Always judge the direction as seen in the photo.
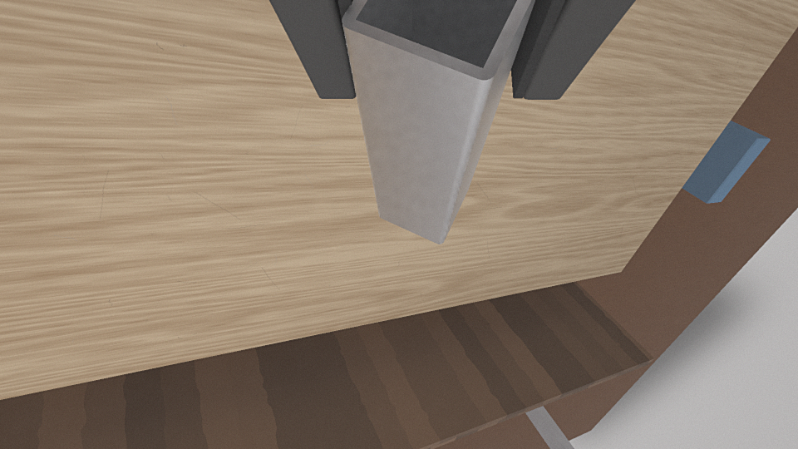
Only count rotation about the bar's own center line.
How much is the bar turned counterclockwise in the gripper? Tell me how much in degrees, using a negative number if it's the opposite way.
-24.9

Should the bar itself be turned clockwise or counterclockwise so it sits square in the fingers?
counterclockwise
